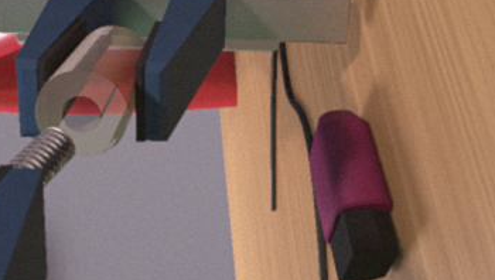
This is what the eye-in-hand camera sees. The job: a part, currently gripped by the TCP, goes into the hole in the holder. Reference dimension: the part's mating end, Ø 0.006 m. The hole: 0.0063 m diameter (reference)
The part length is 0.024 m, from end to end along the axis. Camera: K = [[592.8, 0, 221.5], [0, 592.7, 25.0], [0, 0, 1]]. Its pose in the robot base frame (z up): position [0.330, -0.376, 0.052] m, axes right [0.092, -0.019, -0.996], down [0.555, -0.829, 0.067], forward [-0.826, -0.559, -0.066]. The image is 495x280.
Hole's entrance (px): [81, 114]
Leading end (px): [59, 142]
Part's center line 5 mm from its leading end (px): [38, 163]
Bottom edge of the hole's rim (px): [82, 132]
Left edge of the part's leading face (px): [43, 137]
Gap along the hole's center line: 9 mm
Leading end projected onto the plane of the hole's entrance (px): [75, 118]
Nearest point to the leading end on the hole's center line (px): [66, 138]
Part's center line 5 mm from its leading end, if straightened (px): [49, 158]
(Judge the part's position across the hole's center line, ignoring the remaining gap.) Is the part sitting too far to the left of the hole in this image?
Yes
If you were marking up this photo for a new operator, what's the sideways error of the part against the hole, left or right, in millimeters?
Left, 1 mm
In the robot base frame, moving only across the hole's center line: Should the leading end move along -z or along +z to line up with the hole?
-z
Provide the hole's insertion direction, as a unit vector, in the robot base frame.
[-0.94, -0.33, -0.10]
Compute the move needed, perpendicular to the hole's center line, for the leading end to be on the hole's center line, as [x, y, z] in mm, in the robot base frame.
[-0.1, 0.6, -1.1]
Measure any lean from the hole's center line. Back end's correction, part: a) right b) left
a
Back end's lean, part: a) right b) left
b
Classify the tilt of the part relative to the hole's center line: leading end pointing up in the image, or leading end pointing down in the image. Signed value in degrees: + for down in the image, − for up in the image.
-13
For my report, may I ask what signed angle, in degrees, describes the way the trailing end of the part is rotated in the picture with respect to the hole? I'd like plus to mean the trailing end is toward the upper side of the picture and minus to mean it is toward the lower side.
-13°
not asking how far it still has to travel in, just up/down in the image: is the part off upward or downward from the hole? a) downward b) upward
a
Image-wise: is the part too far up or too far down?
Too far down
